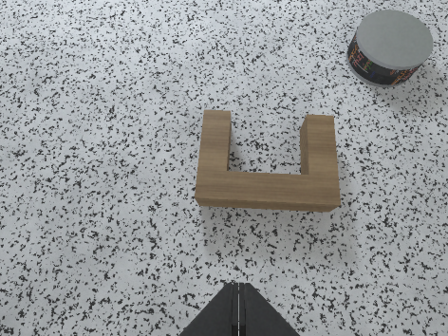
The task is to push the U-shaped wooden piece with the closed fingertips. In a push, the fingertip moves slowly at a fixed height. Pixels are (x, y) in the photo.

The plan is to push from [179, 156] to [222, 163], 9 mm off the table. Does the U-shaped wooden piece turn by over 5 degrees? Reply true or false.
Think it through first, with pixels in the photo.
In the photo, it goes mostly right.
The center of mass is at [266, 169].
The push's line passes through the center of mass.
Pushing right, through the center of mass, slides it with almost no turn.
Answer: false
